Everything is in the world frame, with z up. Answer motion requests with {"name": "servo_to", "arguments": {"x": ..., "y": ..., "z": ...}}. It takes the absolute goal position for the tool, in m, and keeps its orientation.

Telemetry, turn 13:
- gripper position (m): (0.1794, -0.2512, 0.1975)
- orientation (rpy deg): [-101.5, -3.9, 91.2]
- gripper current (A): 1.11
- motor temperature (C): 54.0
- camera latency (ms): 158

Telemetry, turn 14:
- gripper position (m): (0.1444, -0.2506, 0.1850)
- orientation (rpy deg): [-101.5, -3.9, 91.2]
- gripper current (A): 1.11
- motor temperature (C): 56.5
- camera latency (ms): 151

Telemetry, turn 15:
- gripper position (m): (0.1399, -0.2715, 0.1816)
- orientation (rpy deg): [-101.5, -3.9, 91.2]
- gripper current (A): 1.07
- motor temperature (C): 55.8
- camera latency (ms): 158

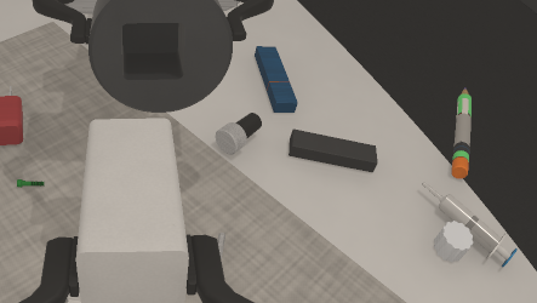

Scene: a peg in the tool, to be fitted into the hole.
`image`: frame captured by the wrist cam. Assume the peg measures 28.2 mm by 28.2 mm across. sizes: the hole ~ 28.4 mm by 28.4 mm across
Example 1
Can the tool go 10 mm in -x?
{"name": "servo_to", "arguments": {"x": 0.1299, "y": -0.2715, "z": 0.1816}}
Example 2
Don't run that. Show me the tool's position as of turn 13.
(0.1794, -0.2512, 0.1975)
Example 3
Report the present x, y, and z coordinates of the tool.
(0.1399, -0.2715, 0.1816)
